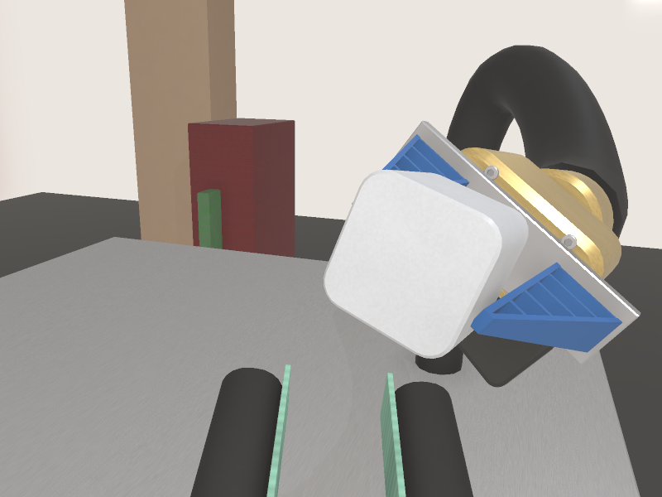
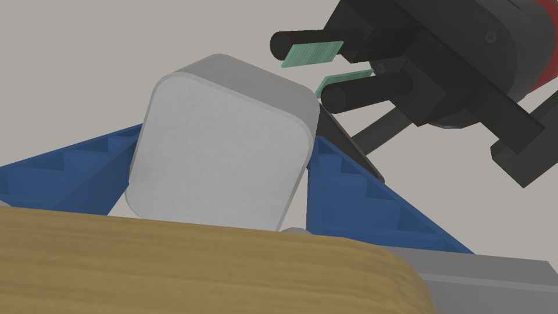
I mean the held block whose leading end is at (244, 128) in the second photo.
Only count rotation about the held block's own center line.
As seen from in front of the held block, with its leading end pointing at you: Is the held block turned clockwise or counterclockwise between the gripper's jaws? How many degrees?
17° counterclockwise

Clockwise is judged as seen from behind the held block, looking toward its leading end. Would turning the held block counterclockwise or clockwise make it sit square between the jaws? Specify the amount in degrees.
17° counterclockwise

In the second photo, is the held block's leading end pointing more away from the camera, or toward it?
Away

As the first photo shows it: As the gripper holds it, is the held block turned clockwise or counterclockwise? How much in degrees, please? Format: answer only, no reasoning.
17° counterclockwise
